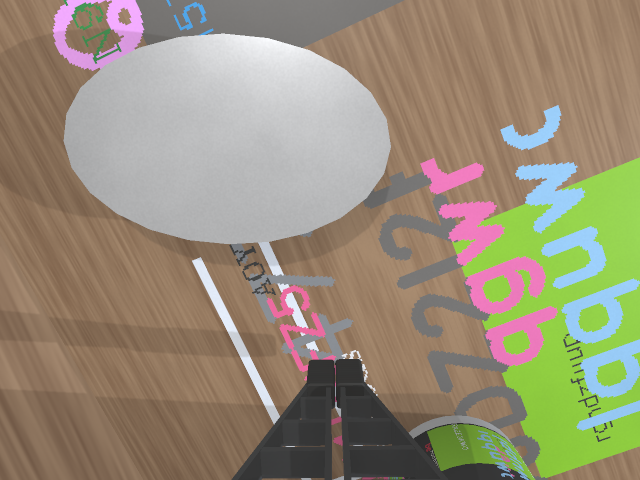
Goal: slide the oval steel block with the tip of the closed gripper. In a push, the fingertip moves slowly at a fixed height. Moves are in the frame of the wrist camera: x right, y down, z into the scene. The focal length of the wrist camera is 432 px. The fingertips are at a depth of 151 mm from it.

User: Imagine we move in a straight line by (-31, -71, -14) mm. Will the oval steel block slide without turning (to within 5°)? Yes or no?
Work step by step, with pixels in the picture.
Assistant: The push goes from (335, 370) to (238, 160).
In the picture, it goes mostly up.
The center of mass is at (233, 144).
The push's line passes through the center of mass.
Pushing up, through the center of mass, slides it with almost no turn.
Answer: Yes
